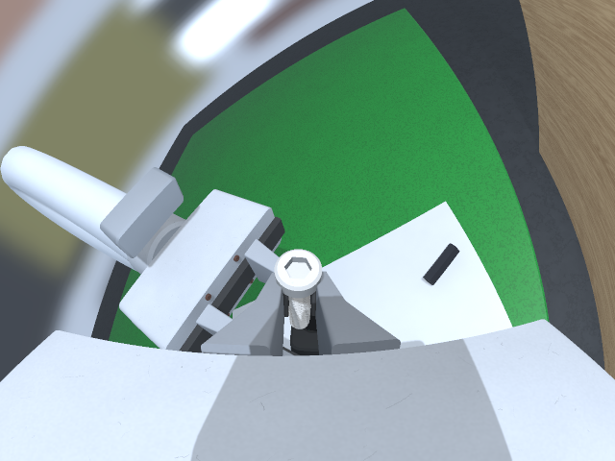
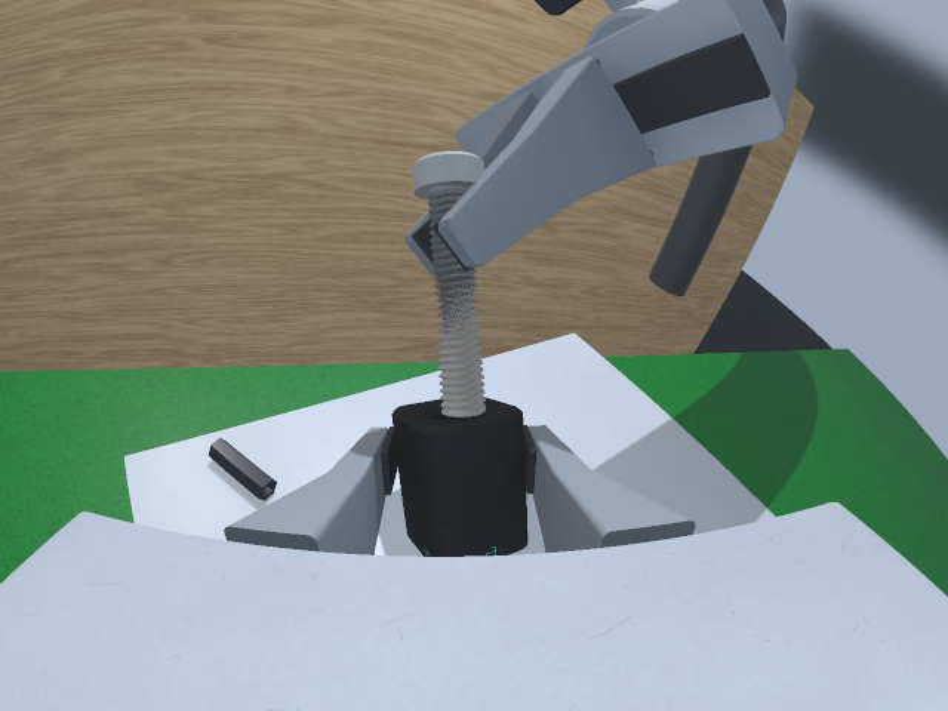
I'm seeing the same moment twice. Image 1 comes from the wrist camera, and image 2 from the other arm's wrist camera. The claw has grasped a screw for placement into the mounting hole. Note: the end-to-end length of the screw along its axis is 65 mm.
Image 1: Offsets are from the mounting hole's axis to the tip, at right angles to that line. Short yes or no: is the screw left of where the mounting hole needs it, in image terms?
Yes
